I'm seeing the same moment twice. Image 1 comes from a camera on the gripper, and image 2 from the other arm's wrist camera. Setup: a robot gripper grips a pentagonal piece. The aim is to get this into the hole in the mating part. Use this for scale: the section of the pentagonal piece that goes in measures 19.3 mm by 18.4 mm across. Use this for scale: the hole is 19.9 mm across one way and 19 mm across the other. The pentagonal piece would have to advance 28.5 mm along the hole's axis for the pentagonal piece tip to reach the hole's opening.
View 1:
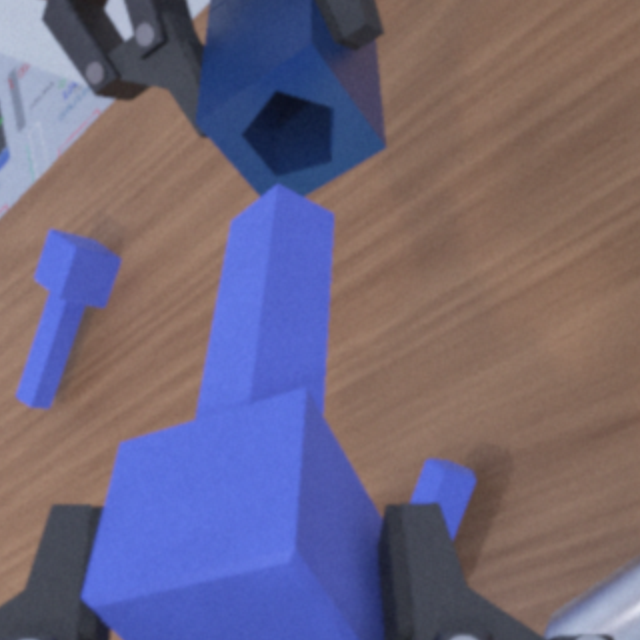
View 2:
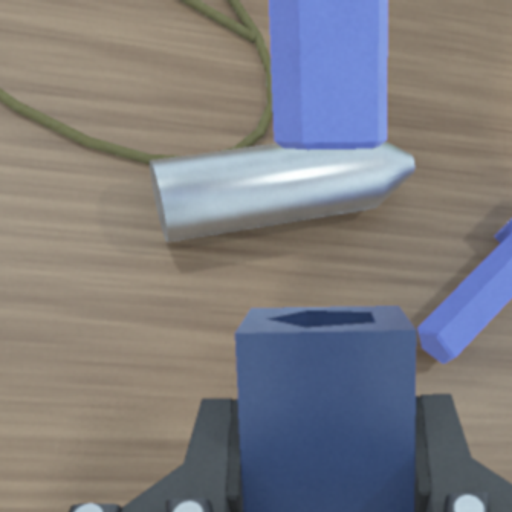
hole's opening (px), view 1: [291, 135]
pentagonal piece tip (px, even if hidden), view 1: [284, 228]
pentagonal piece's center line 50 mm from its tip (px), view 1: [264, 409]
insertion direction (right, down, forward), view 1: [0.01, -0.79, 0.61]
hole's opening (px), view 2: [325, 317]
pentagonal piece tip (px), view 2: [333, 148]
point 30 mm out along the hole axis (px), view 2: [322, 138]
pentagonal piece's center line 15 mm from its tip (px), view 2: [332, 50]
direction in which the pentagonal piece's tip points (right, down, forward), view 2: [0.01, 0.94, 0.33]
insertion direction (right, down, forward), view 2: [0.01, 0.97, 0.24]
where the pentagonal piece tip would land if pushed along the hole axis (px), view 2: [336, 317]
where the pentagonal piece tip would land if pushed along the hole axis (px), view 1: [286, 142]
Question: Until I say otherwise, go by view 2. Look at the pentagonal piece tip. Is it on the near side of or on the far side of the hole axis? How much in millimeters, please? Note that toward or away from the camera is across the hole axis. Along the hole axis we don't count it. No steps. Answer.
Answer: far side, 0.6 mm
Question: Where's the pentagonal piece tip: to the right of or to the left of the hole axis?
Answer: right
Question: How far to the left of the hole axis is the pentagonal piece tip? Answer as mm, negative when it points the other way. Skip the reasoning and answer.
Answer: -1.9
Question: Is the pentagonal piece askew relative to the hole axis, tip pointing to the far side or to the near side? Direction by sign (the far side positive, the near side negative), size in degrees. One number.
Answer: +5
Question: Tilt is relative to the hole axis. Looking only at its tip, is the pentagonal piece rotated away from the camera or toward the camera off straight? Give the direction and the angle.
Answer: Away from the camera, 5°
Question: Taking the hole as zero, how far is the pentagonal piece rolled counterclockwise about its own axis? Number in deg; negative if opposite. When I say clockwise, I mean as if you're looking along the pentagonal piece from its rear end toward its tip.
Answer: -11
